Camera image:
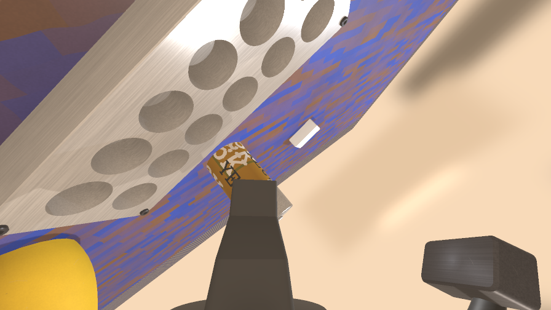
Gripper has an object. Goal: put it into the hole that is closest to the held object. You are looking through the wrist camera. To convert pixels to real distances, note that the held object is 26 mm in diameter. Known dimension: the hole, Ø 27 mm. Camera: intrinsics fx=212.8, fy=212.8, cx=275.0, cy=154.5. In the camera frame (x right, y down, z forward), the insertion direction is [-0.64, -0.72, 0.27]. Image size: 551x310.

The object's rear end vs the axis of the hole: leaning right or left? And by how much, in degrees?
0 deg
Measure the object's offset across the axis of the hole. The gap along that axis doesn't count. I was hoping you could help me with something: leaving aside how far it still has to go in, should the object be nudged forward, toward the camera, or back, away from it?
forward
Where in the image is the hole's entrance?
(204, 130)
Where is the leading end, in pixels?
(224, 156)
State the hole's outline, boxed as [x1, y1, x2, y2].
[184, 113, 222, 144]
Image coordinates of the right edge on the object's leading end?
(241, 143)
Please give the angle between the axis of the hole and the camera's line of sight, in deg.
58
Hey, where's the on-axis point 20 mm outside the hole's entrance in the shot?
(222, 152)
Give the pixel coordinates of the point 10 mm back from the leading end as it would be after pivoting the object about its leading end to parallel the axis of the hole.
(234, 168)
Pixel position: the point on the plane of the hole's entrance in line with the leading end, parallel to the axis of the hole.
(205, 132)
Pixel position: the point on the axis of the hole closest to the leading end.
(224, 154)
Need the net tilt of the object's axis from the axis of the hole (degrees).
0
